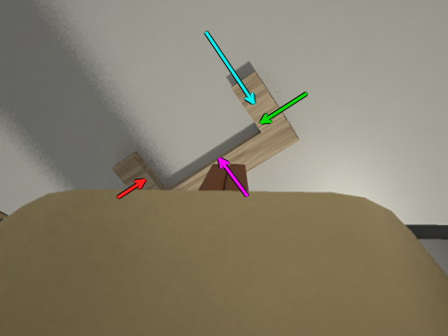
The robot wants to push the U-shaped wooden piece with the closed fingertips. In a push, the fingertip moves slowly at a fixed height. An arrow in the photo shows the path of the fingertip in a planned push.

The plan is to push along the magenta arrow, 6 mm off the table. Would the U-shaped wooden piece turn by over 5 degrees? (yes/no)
yes
